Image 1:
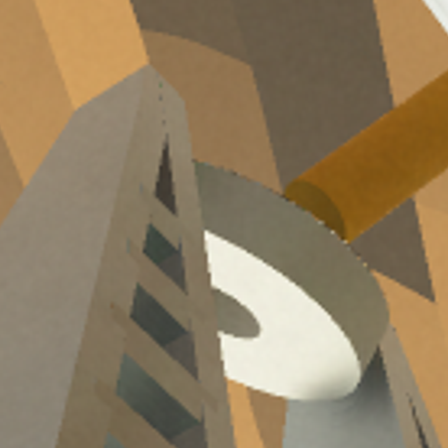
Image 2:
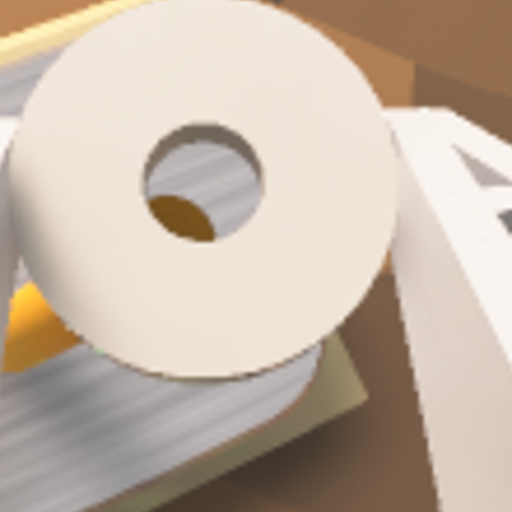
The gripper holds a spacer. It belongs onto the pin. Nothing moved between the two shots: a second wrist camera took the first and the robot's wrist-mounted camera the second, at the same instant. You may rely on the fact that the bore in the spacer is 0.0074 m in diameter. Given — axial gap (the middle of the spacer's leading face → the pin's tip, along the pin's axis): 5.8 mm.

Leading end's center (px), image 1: [250, 254]
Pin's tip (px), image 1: [314, 216]
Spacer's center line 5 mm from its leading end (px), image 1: [219, 306]
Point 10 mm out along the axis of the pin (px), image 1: [224, 283]
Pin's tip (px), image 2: [172, 241]
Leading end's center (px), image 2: [203, 198]
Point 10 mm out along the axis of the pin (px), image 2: [229, 206]
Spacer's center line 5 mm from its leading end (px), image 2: [202, 182]
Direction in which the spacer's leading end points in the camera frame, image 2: [0.04, 0.34, 0.94]
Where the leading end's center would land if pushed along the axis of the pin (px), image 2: [171, 219]
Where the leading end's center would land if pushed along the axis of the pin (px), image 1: [301, 216]
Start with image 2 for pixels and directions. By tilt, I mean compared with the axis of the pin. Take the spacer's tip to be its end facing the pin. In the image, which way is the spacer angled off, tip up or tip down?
Tip up
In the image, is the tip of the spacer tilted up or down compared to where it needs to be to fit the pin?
up
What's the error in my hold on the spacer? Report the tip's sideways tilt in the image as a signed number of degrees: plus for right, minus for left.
22°
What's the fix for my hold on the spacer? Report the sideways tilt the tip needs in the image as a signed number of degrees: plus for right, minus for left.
-22°
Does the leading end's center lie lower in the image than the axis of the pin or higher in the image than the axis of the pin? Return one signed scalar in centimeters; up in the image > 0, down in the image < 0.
0.2
